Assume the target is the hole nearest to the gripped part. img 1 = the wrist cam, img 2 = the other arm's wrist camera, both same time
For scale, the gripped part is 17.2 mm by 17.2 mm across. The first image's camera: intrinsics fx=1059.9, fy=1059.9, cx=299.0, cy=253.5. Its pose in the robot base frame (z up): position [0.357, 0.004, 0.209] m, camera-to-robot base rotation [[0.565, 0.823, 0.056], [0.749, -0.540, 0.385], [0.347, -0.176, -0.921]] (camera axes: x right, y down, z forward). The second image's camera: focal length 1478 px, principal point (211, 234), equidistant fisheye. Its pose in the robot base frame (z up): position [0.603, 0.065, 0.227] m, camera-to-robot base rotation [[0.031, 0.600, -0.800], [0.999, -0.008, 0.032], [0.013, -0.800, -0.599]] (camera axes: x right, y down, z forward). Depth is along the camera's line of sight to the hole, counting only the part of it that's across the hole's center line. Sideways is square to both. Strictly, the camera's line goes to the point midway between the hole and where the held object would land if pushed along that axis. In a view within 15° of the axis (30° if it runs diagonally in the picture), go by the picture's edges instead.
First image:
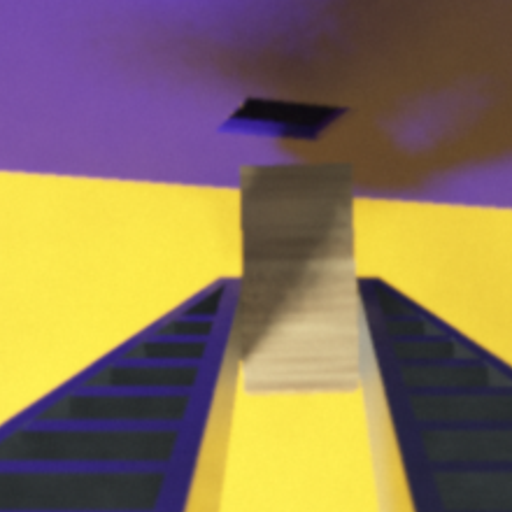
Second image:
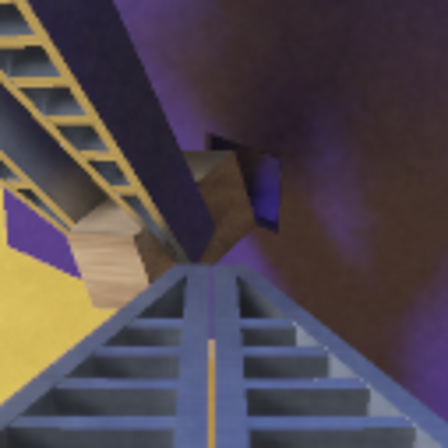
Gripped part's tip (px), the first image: (295, 177)
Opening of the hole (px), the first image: (285, 120)
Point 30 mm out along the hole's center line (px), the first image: (287, 298)
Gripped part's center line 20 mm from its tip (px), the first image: (299, 301)
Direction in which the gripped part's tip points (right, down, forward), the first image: [-0.03, -0.99, 0.17]
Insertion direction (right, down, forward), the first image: [-0.01, -0.98, 0.18]
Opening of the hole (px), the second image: (241, 182)
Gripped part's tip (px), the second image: (211, 187)
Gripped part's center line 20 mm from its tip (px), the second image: (155, 236)
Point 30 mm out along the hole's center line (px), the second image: (158, 252)
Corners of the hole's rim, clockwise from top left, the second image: (207, 134), (278, 161), (275, 230), (206, 202)
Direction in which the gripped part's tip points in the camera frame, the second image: [0.55, -0.50, 0.67]
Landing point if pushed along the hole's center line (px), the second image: (241, 163)
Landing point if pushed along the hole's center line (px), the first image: (294, 111)
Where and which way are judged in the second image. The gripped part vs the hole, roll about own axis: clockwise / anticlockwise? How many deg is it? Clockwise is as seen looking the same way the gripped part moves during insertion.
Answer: Anticlockwise, 20 deg
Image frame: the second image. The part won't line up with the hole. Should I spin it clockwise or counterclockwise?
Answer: Spin it 20° clockwise.
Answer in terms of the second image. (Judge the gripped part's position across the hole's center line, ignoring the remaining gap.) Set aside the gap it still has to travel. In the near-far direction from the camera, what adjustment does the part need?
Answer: Move it farther from the camera.
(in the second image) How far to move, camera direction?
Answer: 4 mm away from the camera.
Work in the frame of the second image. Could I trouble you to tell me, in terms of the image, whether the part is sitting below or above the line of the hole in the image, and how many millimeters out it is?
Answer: Above, 3 mm
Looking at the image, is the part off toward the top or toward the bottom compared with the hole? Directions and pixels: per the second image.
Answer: It's off toward the top of the image.
